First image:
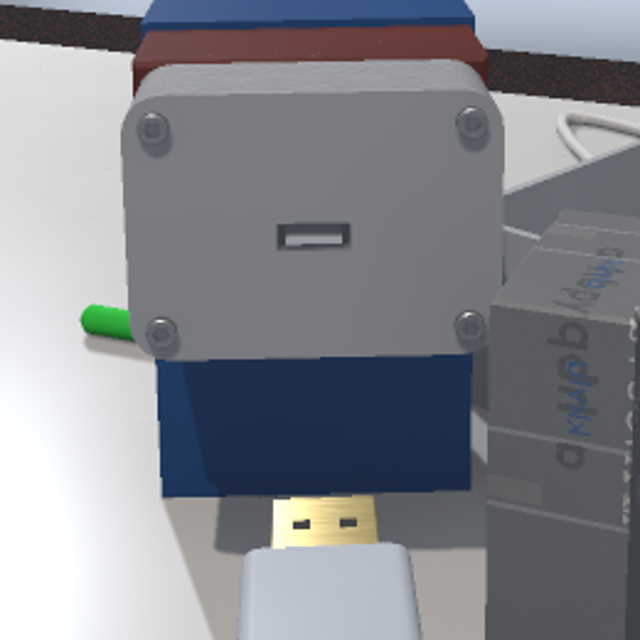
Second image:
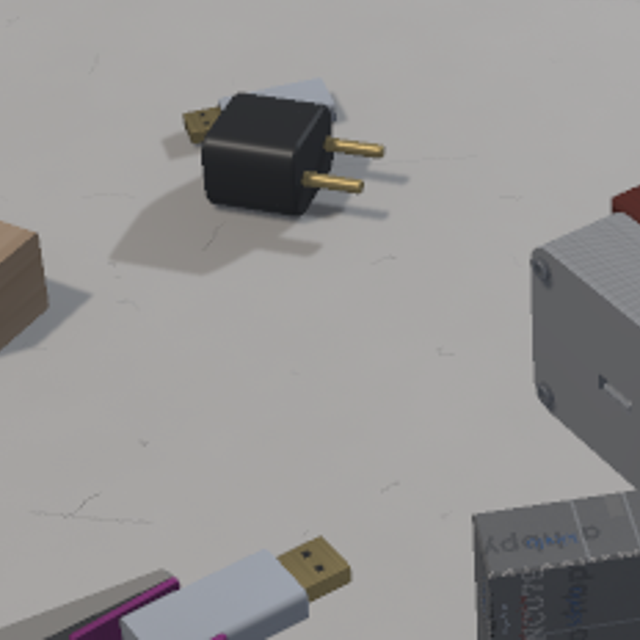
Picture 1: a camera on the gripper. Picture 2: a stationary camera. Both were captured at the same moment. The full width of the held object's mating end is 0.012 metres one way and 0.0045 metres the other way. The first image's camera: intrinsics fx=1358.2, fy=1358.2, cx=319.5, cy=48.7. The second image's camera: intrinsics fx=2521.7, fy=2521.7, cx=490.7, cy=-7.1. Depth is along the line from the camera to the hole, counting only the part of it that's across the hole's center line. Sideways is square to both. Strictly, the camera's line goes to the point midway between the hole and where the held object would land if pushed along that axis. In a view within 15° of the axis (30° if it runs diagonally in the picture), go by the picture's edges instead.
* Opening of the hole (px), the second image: (614, 395)
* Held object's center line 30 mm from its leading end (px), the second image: (211, 619)
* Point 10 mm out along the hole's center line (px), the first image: (314, 258)
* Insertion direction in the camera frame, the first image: [-0.02, -0.21, 0.98]
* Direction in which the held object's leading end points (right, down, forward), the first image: [-0.02, -0.21, 0.98]
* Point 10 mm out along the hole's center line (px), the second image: (578, 413)
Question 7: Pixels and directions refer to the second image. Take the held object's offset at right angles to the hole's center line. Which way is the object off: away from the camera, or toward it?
away
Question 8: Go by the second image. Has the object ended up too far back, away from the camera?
Yes
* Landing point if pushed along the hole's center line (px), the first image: (314, 277)
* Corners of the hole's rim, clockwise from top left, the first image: (276, 223), (350, 222), (350, 249), (277, 251)
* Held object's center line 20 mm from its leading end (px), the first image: (328, 621)
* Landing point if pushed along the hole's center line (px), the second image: (615, 421)
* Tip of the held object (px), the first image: (324, 514)
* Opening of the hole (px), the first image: (313, 236)
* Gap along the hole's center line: 73.0 mm
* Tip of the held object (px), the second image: (336, 558)
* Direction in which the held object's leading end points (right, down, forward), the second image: [0.82, -0.31, 0.48]
